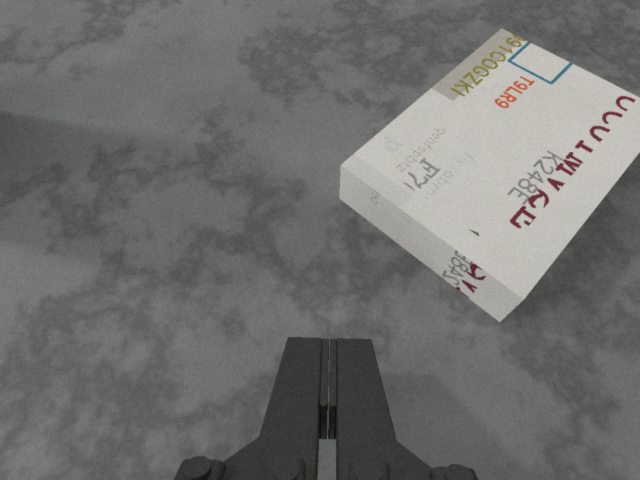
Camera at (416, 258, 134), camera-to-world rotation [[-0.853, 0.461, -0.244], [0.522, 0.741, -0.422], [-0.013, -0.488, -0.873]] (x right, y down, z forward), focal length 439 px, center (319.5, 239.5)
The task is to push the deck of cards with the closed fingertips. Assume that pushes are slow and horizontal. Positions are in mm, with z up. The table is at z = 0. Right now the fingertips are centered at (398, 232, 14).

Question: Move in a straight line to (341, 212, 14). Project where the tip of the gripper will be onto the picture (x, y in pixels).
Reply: (447, 210)

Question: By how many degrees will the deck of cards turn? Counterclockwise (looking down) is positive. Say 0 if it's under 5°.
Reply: 0

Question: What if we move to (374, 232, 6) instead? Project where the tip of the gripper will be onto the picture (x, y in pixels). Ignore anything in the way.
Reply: (397, 318)

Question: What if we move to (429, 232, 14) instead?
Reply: (229, 415)

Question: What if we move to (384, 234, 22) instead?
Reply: (379, 324)
